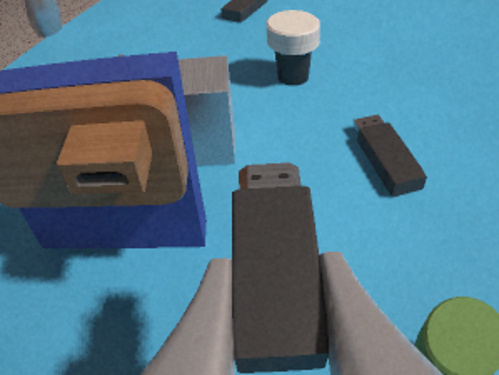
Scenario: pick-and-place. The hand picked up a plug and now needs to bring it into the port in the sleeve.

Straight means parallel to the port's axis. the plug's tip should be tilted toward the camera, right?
no

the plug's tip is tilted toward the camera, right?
yes

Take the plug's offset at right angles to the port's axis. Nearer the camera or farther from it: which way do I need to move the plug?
Farther from it.

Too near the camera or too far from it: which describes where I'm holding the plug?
Too near the camera.

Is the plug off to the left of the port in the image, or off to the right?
It's off to the right.

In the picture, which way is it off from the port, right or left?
right
